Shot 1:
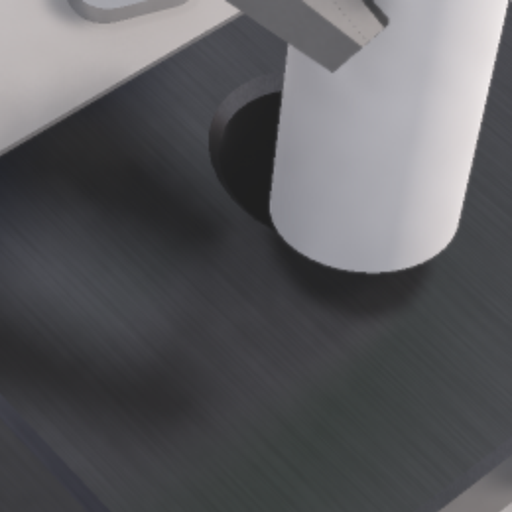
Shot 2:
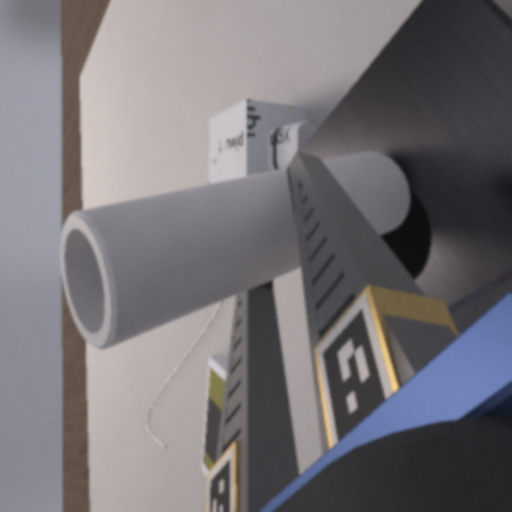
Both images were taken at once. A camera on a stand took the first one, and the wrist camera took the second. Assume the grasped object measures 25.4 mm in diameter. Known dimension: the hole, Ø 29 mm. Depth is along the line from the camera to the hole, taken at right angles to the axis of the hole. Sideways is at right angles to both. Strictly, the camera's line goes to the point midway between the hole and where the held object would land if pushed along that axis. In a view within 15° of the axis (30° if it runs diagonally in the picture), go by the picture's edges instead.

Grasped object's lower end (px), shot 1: (363, 209)
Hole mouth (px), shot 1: (322, 156)
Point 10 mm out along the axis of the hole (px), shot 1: (343, 108)
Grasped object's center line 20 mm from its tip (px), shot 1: (383, 92)
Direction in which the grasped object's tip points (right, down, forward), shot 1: [0.08, 0.65, 0.76]
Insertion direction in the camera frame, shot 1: [-0.08, 0.50, 0.86]
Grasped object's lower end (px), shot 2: (373, 191)
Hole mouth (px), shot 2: (387, 231)
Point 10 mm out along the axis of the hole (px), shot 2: (363, 232)
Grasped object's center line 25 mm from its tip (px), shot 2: (320, 207)
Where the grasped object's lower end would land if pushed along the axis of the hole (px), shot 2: (380, 191)
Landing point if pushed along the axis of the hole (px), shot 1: (356, 223)
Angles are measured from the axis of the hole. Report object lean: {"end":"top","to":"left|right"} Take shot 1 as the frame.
{"end":"top","to":"left"}
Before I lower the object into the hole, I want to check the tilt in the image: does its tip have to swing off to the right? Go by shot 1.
No
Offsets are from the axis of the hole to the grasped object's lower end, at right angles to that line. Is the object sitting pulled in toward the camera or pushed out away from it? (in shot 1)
Pulled in toward the camera, 9 mm.
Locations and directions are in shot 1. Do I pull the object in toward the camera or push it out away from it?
Push it out away from the camera, 9 mm.
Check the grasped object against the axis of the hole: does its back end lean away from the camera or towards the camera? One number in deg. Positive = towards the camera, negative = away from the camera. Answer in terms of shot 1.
-5
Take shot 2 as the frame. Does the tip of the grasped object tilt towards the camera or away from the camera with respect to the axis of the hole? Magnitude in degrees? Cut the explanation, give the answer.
8° away
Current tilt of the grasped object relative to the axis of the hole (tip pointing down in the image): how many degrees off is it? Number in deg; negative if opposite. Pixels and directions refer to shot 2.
-11
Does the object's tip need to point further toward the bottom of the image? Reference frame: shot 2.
Yes
